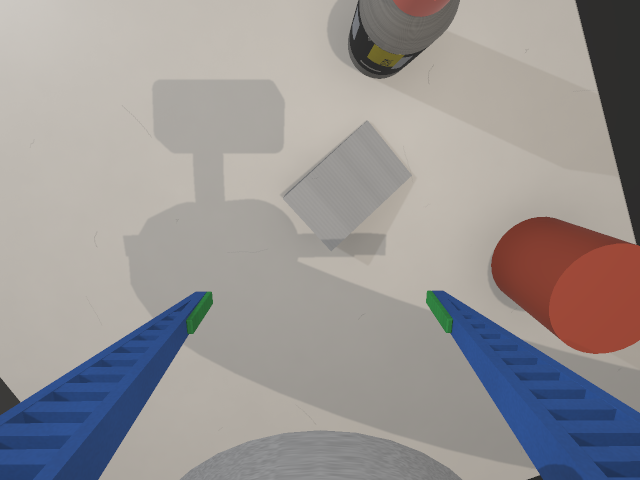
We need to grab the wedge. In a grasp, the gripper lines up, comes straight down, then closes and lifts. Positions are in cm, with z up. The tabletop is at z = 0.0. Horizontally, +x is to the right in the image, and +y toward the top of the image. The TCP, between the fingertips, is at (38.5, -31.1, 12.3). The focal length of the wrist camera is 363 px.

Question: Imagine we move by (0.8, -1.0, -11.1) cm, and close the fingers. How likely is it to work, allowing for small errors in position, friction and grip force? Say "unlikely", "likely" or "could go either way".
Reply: unlikely
